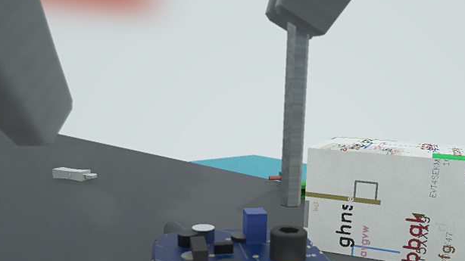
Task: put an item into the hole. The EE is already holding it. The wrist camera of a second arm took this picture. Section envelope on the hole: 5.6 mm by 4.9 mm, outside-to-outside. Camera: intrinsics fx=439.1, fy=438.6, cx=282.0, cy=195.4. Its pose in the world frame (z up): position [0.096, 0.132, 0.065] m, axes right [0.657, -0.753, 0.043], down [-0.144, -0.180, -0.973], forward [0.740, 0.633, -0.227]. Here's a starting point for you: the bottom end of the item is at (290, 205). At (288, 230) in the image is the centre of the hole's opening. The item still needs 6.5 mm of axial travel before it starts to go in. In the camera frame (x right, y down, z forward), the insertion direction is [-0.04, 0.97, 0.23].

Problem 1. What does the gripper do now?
It's lined up and straight, so slide it straight in.
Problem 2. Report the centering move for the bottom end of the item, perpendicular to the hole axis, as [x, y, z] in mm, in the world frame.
[0.0, 0.0, 0.0]
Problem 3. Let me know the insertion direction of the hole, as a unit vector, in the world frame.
[0.00, 0.00, -1.00]
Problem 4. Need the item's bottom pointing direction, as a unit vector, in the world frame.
[0.00, 0.00, -1.00]
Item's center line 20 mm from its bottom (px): (293, 124)
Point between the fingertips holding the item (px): (292, 27)
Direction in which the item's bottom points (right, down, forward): [-0.04, 0.97, 0.23]
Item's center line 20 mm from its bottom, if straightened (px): (293, 124)
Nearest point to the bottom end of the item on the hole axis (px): (290, 205)
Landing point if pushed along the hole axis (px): (288, 230)
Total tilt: 0.0°
